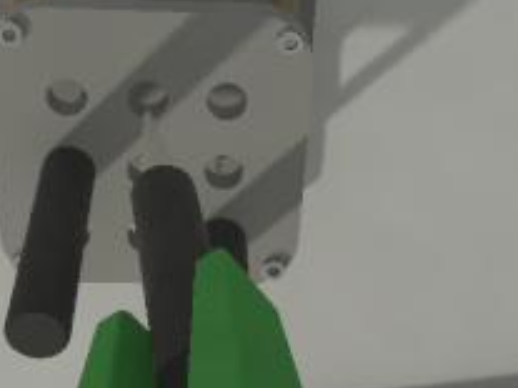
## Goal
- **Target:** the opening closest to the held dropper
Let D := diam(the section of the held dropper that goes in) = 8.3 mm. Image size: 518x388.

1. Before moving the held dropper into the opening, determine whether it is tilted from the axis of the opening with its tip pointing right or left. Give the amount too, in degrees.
left, 6°

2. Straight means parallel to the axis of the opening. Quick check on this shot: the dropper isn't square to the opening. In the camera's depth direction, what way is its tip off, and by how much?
Away from the camera, 5°

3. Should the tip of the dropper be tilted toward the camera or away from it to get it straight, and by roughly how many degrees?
Toward the camera, 5°

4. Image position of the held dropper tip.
[147, 115]

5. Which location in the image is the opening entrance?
[147, 99]

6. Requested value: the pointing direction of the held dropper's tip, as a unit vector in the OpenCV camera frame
[-0.13, -0.46, 0.88]

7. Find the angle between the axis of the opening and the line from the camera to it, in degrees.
25°

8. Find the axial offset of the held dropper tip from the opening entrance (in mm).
6.8 mm

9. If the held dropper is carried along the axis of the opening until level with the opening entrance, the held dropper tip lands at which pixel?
[148, 101]

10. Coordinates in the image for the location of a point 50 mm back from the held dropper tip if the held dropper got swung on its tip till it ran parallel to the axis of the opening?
[138, 239]
